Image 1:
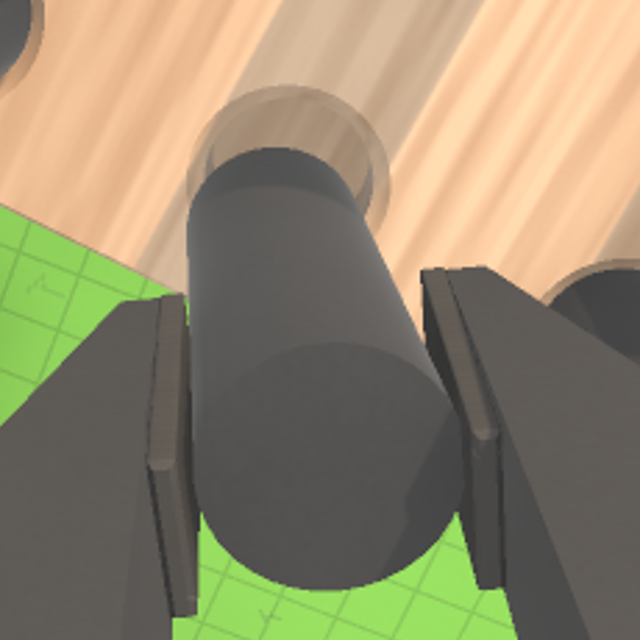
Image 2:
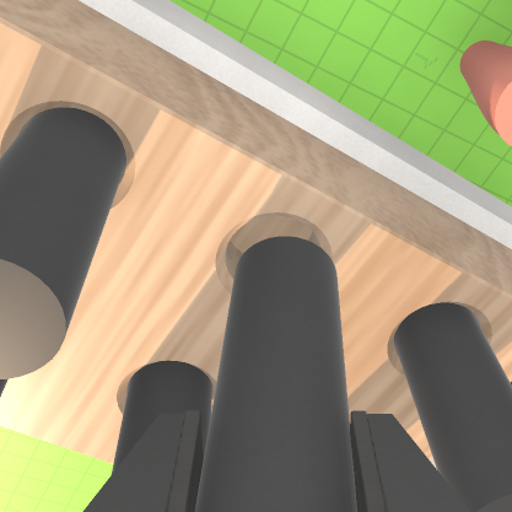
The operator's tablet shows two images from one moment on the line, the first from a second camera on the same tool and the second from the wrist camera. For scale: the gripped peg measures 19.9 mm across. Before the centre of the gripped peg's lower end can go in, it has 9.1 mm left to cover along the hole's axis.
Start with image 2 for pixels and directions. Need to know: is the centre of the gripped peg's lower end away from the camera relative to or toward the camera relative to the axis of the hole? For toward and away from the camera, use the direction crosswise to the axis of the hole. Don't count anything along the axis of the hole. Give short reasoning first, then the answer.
Image 2: tip at (285, 279), hole at (274, 262)
Image 1: tip at (273, 231), hole at (287, 185)
Let g be the gap along the axis, d the offset away from image 2's camera, and s the offset to the right in image 2
s ≈ 1.9 mm
In image 2 it looks 3.4 mm out along the axis: 0.6 g + 0.8 d - 0.01 s = 3.4
In image 1 it looks 5.4 mm out along the axis: 0.27 g - 0.92 d + 0.27 s = 5.4
Solving: g = 9.2 mm, d = -2.6 mm
Final answer: toward
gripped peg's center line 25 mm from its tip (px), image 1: (292, 310)
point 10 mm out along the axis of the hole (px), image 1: (285, 209)
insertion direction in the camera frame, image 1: [0.07, -0.28, 0.96]
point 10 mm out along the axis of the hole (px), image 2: (277, 293)
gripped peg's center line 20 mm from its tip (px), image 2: (282, 355)
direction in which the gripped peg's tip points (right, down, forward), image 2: [0.05, -0.44, 0.90]
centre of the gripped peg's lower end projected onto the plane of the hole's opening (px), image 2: (282, 251)
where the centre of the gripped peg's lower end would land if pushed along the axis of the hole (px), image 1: (276, 208)

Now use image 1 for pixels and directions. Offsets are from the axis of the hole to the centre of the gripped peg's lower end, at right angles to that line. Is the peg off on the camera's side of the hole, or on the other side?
the other side
